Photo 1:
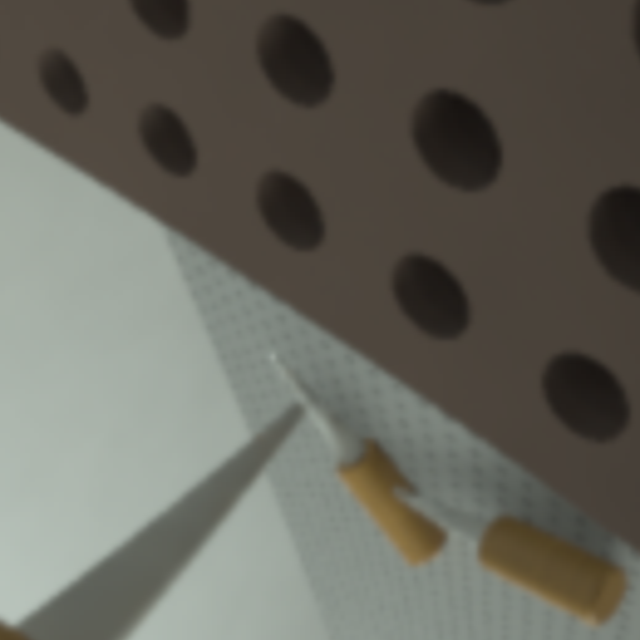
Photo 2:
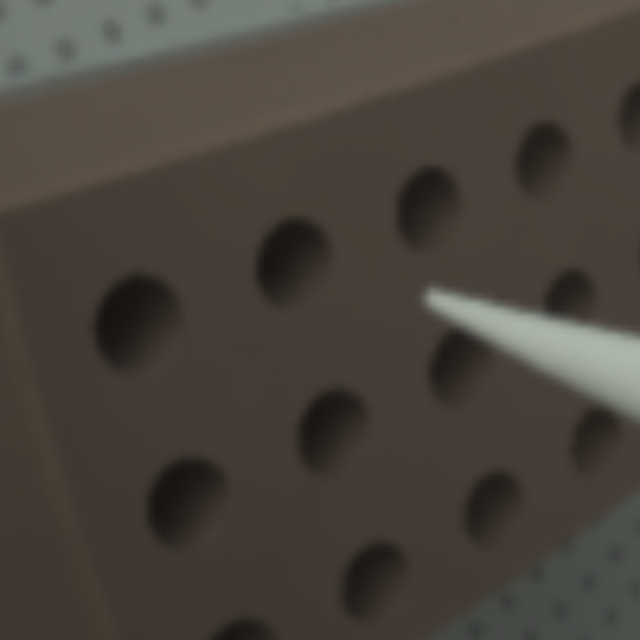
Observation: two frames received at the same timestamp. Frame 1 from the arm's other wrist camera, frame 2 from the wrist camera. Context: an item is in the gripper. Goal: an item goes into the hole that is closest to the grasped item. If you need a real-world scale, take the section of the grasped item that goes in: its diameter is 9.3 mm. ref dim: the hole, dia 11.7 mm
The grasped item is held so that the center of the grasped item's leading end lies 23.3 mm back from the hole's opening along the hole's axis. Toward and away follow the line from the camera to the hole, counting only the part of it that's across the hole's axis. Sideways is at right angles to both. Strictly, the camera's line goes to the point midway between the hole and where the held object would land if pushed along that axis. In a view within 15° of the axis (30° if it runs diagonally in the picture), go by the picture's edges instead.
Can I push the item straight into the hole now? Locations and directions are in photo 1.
Not yet. Tilt the item's rear end 5.7 degrees toward the top of the picture and 5.0 degrees further from the camera, pivoting on its tip. Then slide it straight in.
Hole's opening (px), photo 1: [430, 297]
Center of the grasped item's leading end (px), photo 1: [300, 409]
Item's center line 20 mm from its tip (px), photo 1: [183, 530]
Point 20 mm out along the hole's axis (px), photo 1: [323, 392]
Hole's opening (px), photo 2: [295, 265]
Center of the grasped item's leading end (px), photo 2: [433, 299]
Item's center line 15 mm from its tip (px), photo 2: [524, 336]
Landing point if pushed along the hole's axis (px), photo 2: [297, 262]
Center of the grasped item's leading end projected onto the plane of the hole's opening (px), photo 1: [426, 297]
